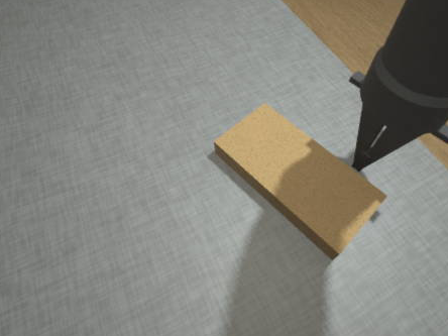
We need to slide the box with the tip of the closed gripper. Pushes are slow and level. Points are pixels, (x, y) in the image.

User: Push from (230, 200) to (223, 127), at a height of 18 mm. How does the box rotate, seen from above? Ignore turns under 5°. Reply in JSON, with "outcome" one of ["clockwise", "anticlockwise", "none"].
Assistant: {"outcome": "clockwise"}
